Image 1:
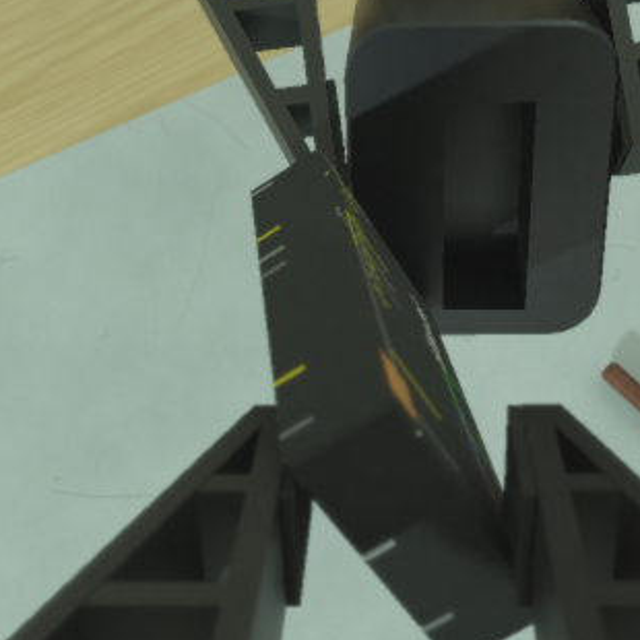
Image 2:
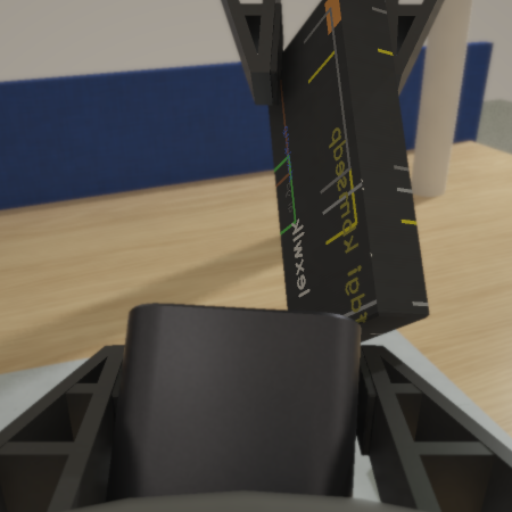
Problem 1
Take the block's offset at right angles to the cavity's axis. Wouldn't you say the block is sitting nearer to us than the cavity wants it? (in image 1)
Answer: No
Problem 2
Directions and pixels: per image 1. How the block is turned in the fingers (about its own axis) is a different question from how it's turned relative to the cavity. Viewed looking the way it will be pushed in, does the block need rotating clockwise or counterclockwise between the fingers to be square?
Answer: clockwise
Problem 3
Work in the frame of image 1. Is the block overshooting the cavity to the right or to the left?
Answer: left
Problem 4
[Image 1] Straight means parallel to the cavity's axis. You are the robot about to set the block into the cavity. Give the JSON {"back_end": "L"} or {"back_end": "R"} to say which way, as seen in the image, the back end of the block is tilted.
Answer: {"back_end": "R"}
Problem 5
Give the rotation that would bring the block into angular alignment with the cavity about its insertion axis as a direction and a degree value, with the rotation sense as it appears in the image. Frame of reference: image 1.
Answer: clockwise 30 deg
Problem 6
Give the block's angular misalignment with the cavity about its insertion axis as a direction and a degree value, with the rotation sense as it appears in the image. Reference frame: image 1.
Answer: anticlockwise 30 deg
